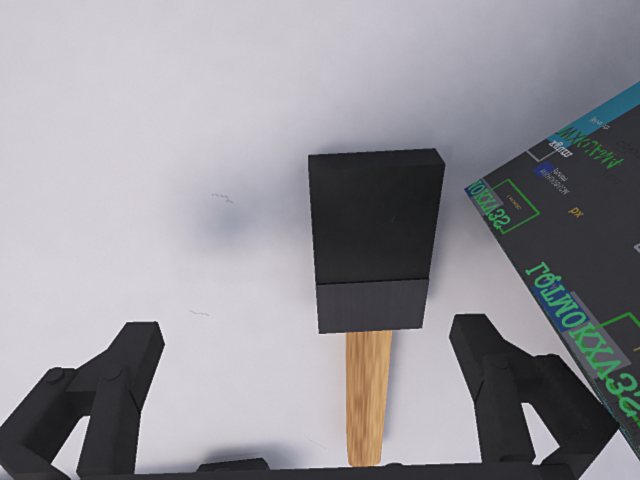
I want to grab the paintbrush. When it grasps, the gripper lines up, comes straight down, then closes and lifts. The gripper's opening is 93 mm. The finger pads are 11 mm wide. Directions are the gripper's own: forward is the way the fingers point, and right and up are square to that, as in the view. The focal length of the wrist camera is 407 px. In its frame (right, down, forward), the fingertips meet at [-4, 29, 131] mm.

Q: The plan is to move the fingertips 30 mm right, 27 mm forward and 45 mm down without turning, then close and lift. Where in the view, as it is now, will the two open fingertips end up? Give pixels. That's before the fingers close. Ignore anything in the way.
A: [271, 355] and [481, 349]

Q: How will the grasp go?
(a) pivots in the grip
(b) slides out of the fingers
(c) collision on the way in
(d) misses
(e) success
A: e
